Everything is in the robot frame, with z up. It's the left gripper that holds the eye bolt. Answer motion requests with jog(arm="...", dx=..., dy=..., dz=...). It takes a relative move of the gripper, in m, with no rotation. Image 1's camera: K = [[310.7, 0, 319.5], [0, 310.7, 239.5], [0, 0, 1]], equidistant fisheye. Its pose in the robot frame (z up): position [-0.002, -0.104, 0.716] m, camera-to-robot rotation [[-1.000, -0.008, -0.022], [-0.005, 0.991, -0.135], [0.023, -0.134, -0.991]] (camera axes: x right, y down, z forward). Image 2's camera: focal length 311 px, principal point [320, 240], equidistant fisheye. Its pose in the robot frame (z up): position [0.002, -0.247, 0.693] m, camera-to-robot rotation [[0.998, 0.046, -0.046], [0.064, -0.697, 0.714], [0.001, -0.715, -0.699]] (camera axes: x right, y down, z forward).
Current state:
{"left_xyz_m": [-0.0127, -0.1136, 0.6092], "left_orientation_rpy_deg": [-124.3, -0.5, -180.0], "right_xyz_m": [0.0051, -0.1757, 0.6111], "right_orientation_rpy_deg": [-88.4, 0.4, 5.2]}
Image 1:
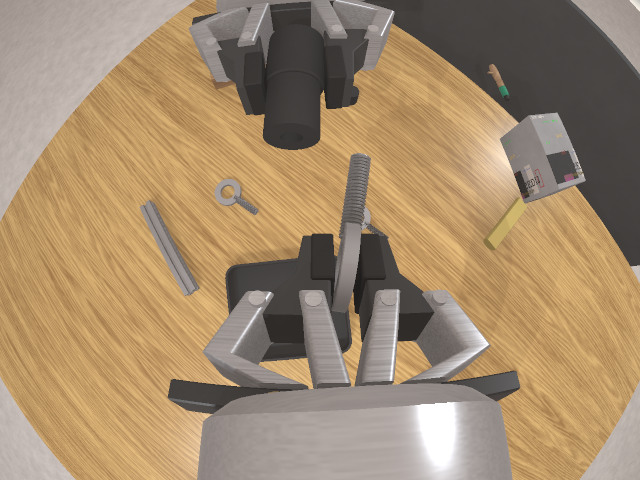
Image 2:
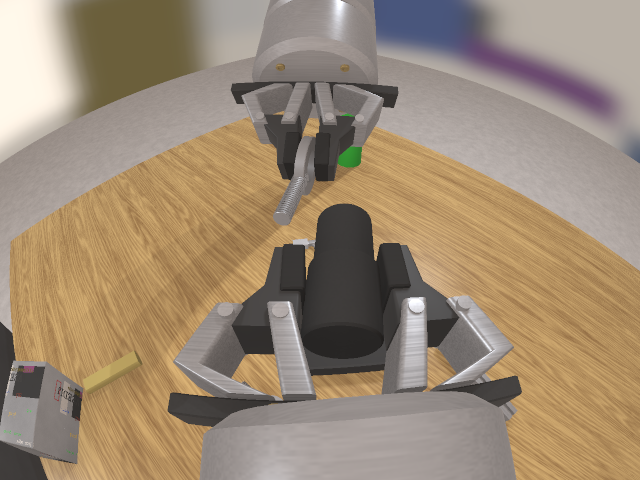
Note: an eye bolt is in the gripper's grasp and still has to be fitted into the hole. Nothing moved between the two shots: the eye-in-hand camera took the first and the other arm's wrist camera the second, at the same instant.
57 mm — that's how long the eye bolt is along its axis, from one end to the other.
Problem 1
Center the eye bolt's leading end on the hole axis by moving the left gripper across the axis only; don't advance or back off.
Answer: jog(arm="left", dx=0.0259, dy=-0.0001, dz=0.0040)
